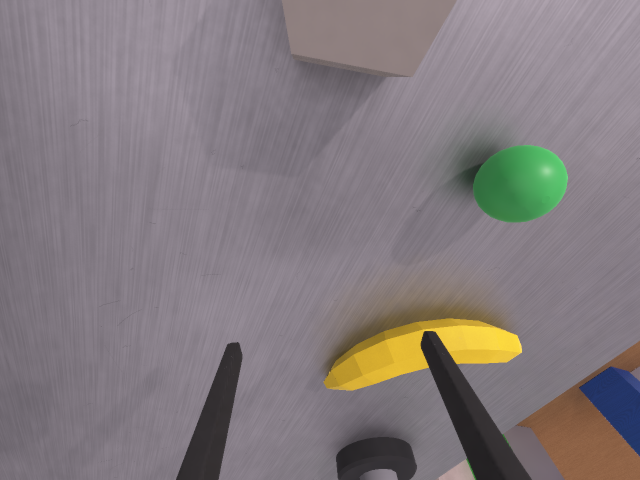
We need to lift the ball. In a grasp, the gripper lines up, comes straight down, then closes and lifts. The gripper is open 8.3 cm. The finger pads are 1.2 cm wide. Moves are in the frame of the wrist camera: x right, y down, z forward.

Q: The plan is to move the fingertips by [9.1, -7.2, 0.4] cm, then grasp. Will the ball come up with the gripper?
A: Yes

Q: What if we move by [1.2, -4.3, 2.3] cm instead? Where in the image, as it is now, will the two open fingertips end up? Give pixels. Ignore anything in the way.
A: [276, 252] and [428, 245]

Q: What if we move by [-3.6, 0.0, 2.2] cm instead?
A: [185, 332] and [339, 323]

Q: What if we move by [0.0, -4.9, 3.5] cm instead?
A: [258, 240] and [399, 233]

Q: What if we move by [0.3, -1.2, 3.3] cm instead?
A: [263, 304] and [406, 296]

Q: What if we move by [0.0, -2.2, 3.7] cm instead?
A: [259, 286] and [398, 279]

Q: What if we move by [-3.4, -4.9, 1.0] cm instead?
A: [178, 239] and [347, 232]
